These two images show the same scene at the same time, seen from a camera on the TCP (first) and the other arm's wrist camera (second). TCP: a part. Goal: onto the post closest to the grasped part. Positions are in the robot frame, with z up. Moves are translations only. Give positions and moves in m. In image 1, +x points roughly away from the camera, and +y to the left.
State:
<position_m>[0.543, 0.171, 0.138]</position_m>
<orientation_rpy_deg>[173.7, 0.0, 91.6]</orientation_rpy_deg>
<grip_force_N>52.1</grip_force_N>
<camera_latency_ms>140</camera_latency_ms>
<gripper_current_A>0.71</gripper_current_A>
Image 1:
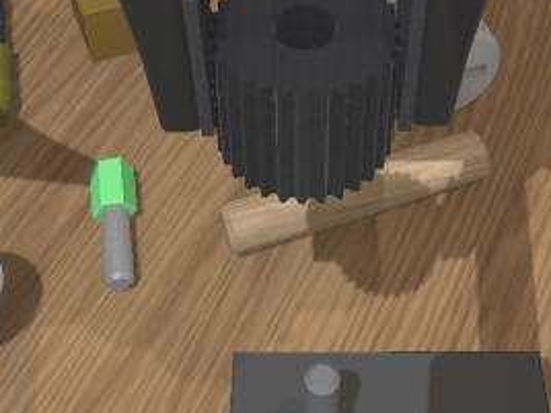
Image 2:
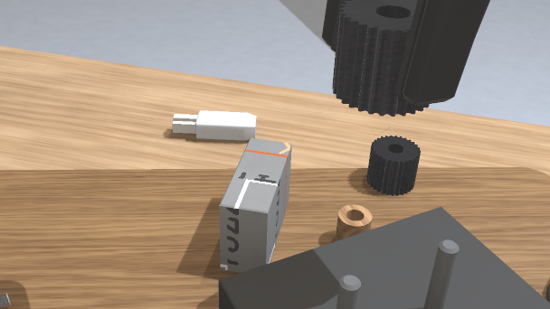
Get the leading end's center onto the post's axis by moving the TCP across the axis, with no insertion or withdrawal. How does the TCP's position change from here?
[0.000, -0.003, 0.000]
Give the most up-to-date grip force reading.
52.1 N
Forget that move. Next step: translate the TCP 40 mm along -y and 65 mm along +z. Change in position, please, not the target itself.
[0.000, -0.040, 0.065]
